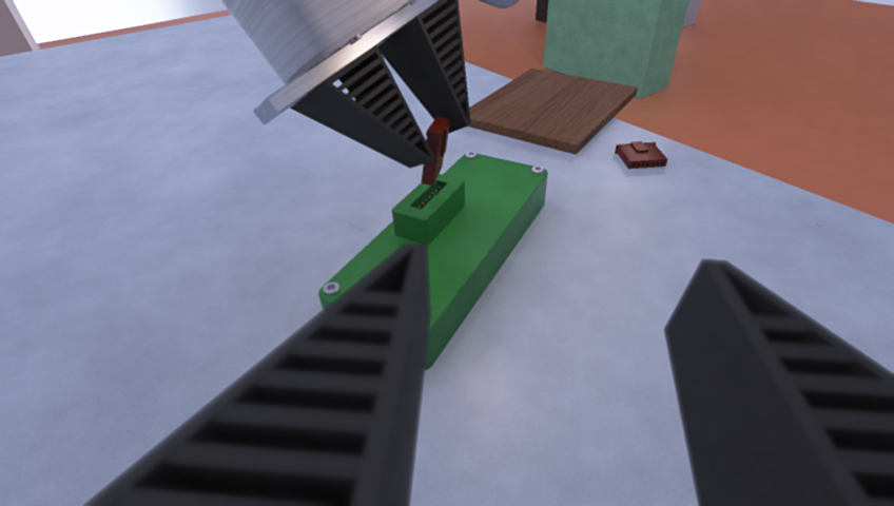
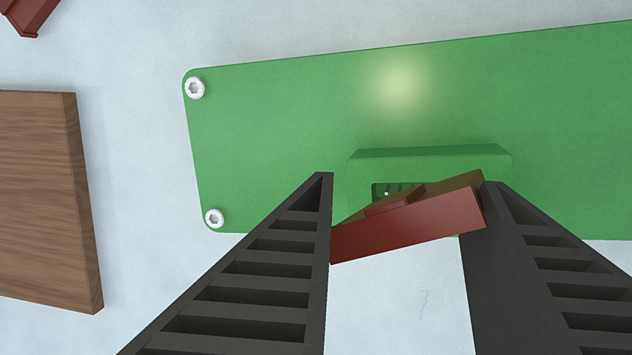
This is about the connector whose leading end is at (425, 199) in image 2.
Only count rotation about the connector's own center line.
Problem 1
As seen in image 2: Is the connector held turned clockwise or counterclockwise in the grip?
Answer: counterclockwise
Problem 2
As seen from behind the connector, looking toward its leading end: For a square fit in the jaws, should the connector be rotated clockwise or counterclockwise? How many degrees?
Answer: clockwise, 26°
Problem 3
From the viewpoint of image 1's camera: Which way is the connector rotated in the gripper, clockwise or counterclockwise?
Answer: counterclockwise
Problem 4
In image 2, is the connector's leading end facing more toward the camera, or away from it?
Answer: away
